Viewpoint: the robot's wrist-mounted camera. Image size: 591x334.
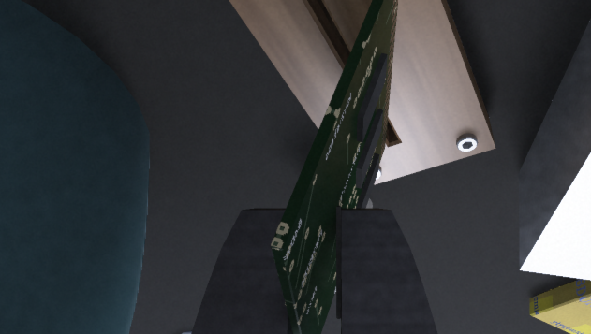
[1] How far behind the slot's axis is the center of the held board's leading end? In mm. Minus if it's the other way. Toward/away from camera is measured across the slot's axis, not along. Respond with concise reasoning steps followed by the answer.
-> Leading end at [388, 67], slot at [348, 62]
Gap along the axis ≈ 5.2 mm
Pushed straight in, it lands at [386, 50]
Its miss has a component of 9.5 px toward the viewer
Scale that way ≈ 4.1 px/mm
Offset = 9.5 / 4.1 = 2.3 mm
Answer: -2.3
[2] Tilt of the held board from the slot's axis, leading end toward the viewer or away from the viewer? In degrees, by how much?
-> 6 deg toward
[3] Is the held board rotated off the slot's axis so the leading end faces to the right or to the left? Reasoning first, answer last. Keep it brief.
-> Leading end at [388, 67]
50 mm back along its center line: [301, 303]
If it were straight, that would be at [409, 299]
The difference has a component of 110.6 px to the left
At about 6.79 px/mm, that's 110.6 / 6.79 = 16.3 mm
Its back end leans asin(16.3 / 50) = 19° that way, so its leading end points to the right
Answer: right
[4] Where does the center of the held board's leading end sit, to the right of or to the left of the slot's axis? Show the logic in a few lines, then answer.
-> Leading end at [388, 67], slot at [348, 62]
Gap along the axis ≈ 5.2 mm
Pushed straight in, it lands at [386, 50]
Its miss has a component of 38.8 px to the right
Scale that way ≈ 5.09 px/mm
Offset = 38.8 / 5.09 = 7.6 mm
Answer: right
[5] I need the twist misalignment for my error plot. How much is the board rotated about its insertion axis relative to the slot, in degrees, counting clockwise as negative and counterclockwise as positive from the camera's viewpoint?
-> -25°
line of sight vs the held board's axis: 48 deg
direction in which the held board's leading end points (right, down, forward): [0.31, -0.84, 0.45]
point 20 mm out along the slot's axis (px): [351, 135]
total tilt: 20 deg
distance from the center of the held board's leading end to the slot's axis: 8.0 mm
